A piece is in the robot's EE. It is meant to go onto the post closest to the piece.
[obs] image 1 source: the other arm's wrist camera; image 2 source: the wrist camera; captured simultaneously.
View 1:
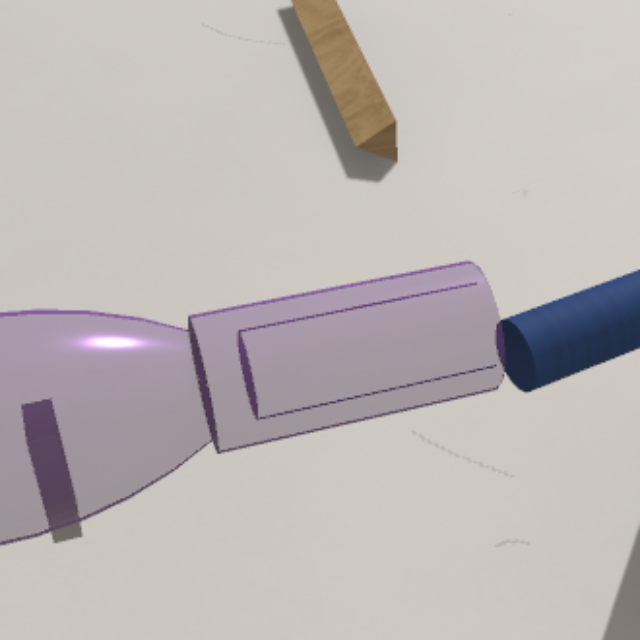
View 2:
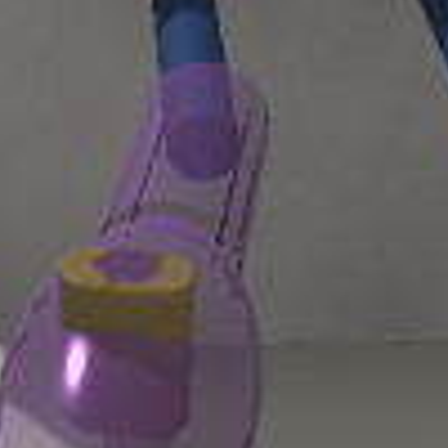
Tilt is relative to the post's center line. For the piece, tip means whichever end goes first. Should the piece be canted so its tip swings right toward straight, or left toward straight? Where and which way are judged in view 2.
Left

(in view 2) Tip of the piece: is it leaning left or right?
Right.

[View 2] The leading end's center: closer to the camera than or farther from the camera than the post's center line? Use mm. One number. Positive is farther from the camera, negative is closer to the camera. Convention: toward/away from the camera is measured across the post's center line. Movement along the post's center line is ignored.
-4.6

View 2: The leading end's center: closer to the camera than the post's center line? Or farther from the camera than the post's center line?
Closer

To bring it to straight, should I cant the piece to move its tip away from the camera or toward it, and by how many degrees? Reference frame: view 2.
Tip toward the camera, 1.8°

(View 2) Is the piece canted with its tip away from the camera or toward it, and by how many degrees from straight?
Tip away from the camera, 1.8°

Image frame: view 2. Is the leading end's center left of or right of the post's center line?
Right

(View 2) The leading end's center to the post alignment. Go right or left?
Left
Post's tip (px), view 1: (515, 356)
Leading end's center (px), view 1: (483, 325)
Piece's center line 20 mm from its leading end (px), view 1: (236, 377)
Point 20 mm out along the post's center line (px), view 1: (296, 439)
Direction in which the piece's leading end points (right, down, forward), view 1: [0.93, -0.20, 0.31]
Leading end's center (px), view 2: (207, 118)
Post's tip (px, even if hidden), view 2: (203, 148)
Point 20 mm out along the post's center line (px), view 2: (219, 277)
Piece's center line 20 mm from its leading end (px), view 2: (172, 246)
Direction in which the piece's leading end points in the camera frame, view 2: [0.17, -0.47, 0.87]
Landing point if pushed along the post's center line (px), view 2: (204, 101)
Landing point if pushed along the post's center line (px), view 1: (516, 313)
